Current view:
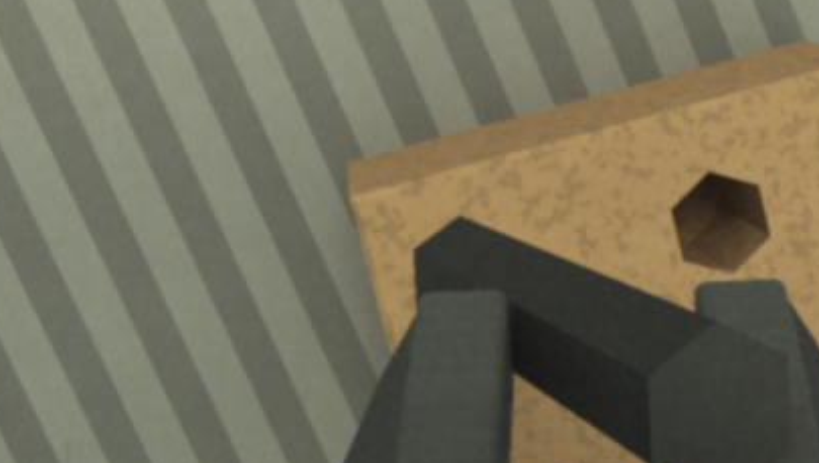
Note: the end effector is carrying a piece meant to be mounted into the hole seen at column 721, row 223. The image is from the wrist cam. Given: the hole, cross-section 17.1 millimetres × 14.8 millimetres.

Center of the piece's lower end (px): [462, 272]
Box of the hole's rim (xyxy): [672, 173, 769, 272]
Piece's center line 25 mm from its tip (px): [522, 303]
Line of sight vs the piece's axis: 19°
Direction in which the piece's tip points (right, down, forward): [-0.36, -0.02, 0.93]
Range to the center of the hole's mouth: 23.1 cm
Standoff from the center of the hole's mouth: 23 mm
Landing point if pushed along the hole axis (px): [449, 243]
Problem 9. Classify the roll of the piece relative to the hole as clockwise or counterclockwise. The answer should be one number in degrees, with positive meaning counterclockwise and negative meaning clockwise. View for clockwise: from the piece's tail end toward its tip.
-12
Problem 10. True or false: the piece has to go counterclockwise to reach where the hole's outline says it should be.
True.
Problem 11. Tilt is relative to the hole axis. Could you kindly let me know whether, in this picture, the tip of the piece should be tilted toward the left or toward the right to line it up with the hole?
The tip should be tilted toward the right.
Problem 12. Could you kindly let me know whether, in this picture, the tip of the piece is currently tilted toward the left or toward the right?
The tip is tilted toward the left.
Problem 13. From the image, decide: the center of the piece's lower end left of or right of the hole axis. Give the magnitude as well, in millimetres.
Left, 43 mm
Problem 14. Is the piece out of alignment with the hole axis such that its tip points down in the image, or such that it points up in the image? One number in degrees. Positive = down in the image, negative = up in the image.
2
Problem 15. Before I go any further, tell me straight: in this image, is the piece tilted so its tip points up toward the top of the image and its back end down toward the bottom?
No
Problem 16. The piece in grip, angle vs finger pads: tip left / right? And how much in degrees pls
Left, 22°
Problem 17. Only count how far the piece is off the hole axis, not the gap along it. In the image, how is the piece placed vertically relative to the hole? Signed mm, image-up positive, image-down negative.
-2 mm
